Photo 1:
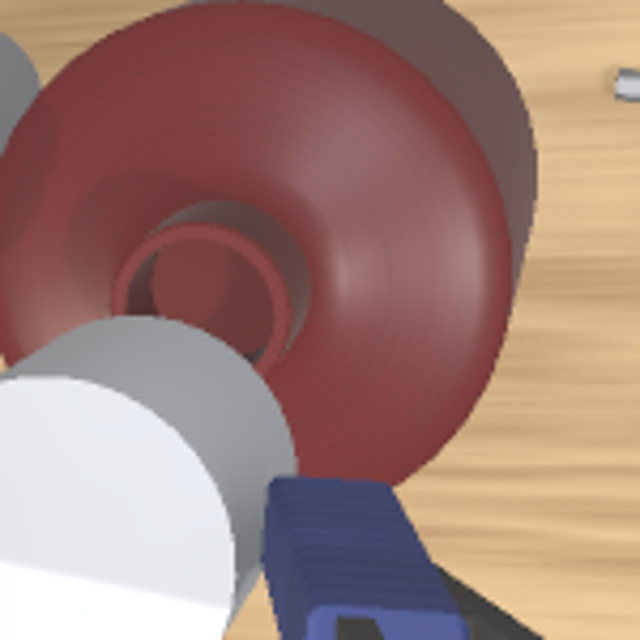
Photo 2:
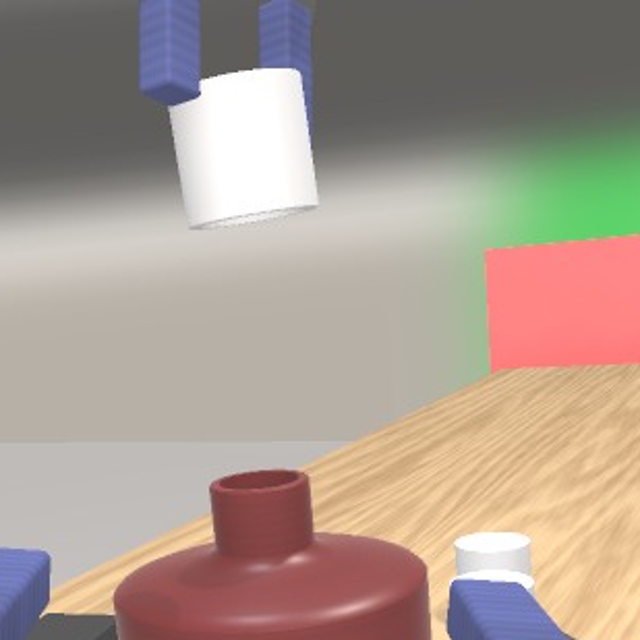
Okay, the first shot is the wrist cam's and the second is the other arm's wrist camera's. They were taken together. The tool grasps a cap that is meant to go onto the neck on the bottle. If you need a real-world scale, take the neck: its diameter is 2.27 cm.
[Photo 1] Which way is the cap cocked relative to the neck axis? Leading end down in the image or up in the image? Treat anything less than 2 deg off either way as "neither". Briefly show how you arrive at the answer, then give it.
Leading end at (142, 467)
20 mm back along its center line: (82, 527)
If it were straight, that would be at (84, 542)
The difference has a component of 14.3 px up in the image
At about 11.37 px/mm, that's 14.3 / 11.37 = 1.3 mm
Its back end leans asin(1.3 / 20) = 4° that way, so its leading end points down in the image
=> Down
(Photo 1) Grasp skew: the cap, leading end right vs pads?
Yes
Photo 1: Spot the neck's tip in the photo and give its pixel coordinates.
(198, 313)
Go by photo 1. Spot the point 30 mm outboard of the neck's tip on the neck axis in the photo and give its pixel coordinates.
(139, 378)
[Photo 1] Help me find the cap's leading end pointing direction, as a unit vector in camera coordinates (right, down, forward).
[0.32, -0.18, 0.93]
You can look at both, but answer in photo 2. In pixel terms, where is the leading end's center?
(253, 218)
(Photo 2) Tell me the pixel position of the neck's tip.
(258, 480)
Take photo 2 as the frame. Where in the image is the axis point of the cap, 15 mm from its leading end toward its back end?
(242, 147)
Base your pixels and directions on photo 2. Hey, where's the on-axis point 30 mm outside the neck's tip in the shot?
(245, 346)
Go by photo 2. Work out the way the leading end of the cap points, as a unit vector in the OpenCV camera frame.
[0.16, 0.97, 0.18]
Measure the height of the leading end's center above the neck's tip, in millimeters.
57.0
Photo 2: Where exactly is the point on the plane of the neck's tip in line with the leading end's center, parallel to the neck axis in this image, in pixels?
(277, 473)
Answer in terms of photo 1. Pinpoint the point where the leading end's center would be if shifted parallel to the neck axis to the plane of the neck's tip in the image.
(254, 321)
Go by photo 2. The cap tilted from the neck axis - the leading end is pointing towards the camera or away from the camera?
Towards
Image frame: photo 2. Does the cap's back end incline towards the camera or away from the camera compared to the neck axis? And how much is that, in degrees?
2 deg away
